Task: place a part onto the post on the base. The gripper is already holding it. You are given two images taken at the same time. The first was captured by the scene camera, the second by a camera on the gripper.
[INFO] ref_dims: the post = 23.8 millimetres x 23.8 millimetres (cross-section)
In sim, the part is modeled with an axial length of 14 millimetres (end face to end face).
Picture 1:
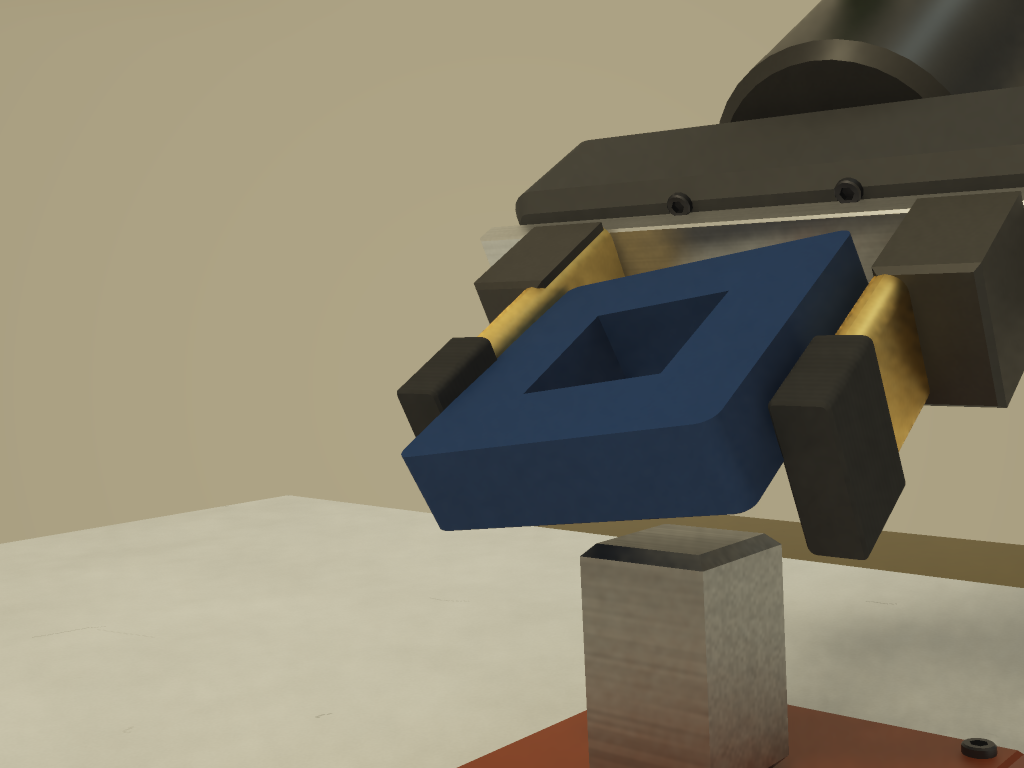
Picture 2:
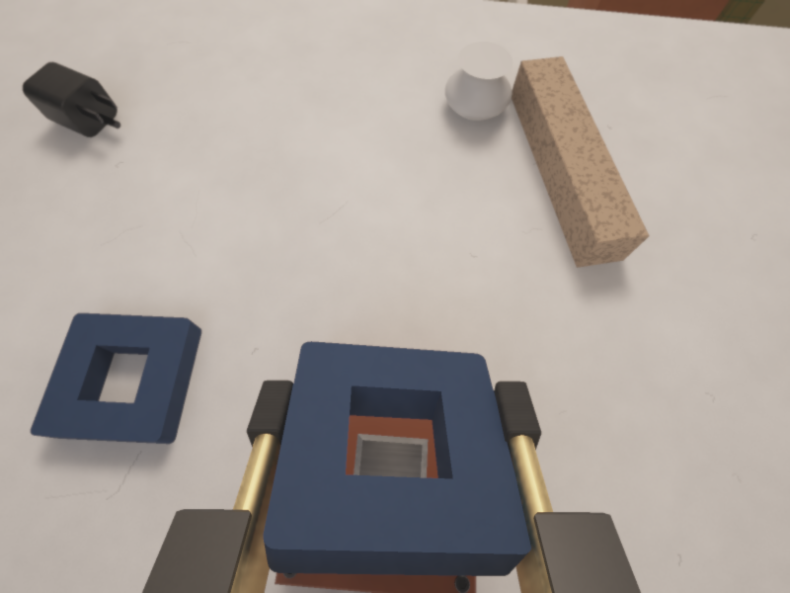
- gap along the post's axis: 20 mm
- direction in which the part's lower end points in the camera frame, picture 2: [-0.13, 0.76, 0.63]
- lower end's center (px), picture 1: [660, 418]
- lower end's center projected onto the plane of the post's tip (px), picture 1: [665, 542]
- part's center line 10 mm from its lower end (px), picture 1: [636, 365]
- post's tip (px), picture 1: [680, 538]
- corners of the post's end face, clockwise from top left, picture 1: [596, 543], [665, 523], [764, 533], [698, 555]
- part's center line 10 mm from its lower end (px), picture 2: [396, 437]
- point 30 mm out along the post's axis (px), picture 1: [673, 357]

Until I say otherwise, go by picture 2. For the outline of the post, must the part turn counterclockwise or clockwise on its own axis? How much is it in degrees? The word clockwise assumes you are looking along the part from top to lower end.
clockwise, 3.8°

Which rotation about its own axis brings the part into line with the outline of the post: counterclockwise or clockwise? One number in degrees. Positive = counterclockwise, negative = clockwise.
-3.8
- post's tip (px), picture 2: [390, 474]
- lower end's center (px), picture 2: [391, 457]
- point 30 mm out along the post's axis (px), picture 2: [389, 473]

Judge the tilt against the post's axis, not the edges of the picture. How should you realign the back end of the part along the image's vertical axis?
Tilt it down

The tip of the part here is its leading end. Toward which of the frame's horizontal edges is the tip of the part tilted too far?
Toward the bottom edge

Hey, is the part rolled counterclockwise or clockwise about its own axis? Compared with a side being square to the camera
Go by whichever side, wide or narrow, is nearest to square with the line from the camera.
counterclockwise
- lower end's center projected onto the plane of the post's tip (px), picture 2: [391, 460]
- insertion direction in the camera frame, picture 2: [-0.01, 0.40, 0.92]

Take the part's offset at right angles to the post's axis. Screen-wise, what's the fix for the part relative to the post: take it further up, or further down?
Take it further down on the screen.
